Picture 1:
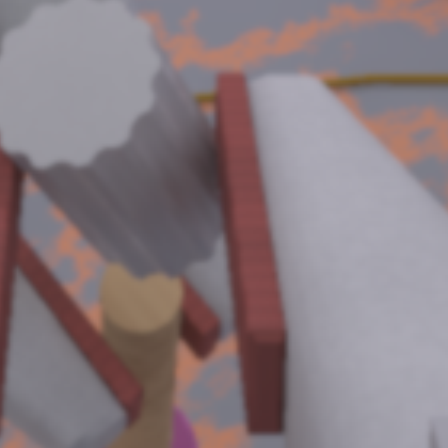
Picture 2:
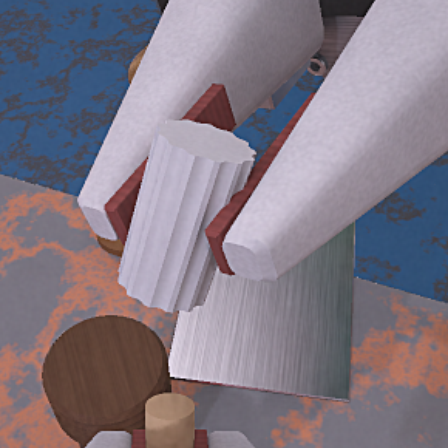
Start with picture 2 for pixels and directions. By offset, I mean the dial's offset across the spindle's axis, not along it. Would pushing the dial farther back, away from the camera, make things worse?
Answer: Yes
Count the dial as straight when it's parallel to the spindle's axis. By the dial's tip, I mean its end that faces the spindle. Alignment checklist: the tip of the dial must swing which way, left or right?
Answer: right
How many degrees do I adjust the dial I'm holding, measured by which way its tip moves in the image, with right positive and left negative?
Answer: 15°
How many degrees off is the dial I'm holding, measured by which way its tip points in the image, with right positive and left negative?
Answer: -15°
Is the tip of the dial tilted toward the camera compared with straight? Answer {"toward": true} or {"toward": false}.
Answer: {"toward": false}
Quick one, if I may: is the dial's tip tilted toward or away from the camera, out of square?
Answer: Away
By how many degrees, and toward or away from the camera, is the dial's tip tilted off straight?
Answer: 10 degrees, away from the camera.
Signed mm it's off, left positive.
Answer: 1 mm
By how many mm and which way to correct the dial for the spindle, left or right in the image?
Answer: 1 mm right
